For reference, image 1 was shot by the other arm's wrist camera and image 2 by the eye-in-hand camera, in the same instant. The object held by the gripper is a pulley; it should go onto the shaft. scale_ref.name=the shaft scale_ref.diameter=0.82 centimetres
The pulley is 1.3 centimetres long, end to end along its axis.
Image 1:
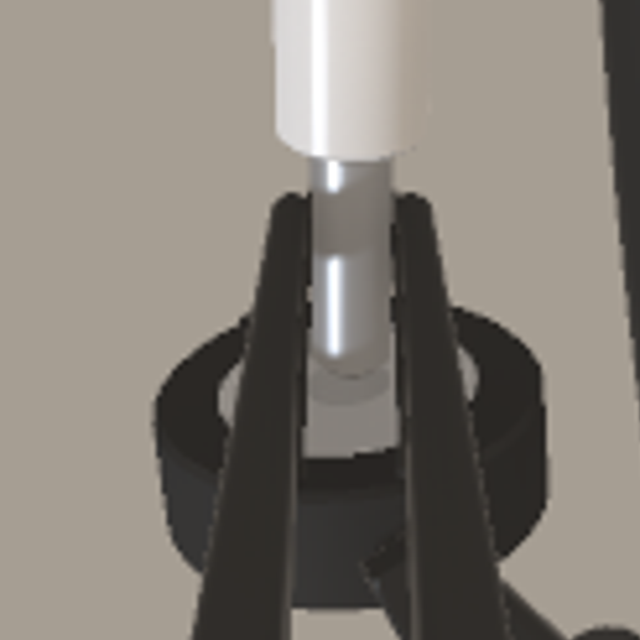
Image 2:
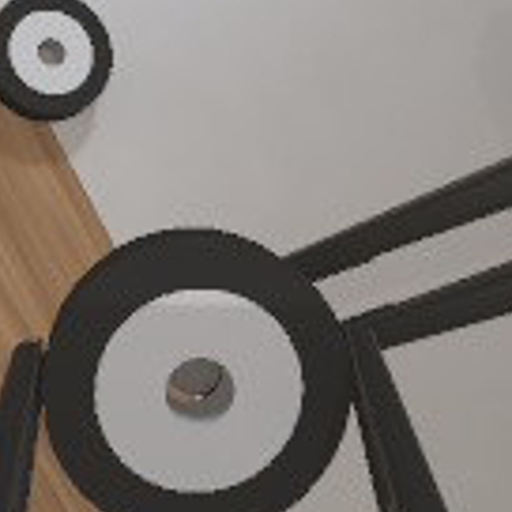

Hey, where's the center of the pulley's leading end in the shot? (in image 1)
[347, 382]
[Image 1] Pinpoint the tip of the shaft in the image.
[351, 365]
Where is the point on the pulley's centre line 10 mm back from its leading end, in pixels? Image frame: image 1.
[355, 463]
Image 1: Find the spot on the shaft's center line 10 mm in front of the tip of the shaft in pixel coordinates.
[351, 443]
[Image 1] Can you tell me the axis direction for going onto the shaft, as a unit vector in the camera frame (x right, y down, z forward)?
[0.01, -0.92, -0.39]
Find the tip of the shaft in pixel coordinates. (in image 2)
[192, 369]
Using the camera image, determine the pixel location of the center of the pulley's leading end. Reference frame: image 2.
[190, 370]
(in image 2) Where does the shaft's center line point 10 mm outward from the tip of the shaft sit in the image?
[193, 381]
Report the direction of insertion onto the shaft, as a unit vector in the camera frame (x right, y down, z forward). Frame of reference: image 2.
[-0.04, -0.10, 0.99]
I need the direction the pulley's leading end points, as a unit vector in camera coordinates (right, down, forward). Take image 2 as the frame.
[-0.13, -0.15, 0.98]
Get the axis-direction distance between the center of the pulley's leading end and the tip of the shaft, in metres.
0.0024
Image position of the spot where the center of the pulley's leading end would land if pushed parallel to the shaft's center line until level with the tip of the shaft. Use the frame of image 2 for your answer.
[190, 367]
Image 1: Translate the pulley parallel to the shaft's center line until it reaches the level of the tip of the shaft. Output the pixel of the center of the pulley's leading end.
[347, 363]
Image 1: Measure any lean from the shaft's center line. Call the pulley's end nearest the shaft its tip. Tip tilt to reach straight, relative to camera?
4° toward the camera.
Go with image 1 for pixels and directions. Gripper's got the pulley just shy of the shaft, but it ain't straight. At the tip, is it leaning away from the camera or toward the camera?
Away
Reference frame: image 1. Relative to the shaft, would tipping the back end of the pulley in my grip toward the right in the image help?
No
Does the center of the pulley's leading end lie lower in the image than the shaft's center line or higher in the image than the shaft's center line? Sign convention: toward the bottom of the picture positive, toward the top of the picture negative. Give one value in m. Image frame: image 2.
-0.0003
